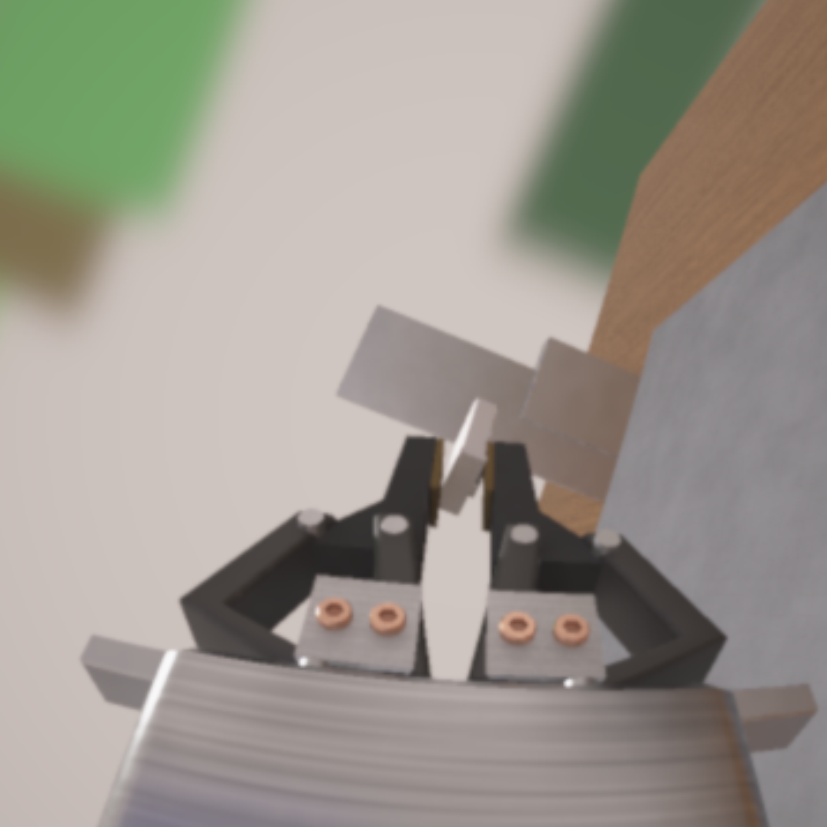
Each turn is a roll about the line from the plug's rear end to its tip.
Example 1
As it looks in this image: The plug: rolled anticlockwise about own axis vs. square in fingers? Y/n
No
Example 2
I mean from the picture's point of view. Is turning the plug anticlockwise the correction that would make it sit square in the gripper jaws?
Yes
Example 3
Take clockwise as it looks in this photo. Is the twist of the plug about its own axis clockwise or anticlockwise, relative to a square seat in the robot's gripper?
Clockwise
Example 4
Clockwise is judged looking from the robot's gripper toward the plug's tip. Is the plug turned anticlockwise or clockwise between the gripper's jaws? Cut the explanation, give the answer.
Clockwise
